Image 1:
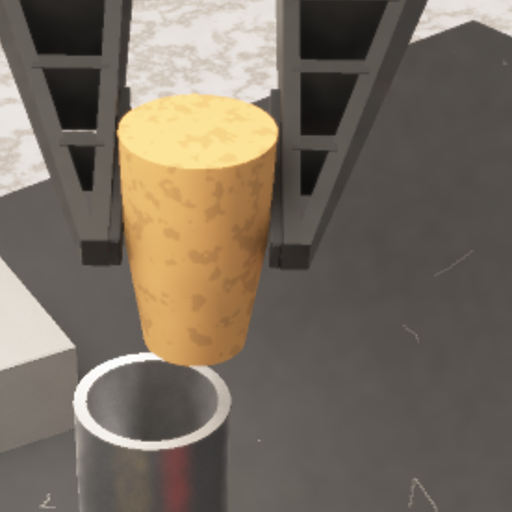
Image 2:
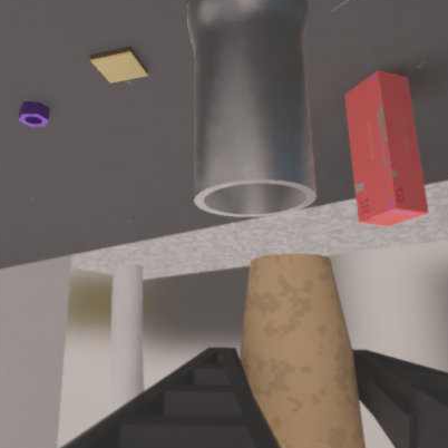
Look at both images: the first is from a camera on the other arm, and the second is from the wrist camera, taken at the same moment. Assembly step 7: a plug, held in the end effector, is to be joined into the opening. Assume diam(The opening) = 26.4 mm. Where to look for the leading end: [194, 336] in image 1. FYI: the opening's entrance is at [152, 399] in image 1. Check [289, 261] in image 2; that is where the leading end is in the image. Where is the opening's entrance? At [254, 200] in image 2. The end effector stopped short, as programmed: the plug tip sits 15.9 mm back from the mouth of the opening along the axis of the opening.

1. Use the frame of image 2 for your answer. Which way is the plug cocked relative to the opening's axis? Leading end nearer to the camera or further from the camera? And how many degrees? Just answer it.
0.0°
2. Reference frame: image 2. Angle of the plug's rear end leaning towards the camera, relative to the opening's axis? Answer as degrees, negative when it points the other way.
0.0
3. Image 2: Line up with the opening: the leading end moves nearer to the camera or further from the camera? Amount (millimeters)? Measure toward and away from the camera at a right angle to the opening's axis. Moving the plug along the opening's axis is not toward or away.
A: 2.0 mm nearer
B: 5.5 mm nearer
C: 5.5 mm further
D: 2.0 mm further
A
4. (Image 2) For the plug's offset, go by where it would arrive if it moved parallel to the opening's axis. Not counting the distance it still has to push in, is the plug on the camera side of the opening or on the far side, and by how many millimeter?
On the far side, 2.0 mm.
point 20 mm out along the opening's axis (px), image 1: [151, 316]
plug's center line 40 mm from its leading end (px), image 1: [197, 148]
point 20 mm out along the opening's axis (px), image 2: [257, 276]
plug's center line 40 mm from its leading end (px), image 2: [300, 435]
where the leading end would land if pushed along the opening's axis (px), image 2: [285, 201]
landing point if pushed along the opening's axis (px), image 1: [194, 401]
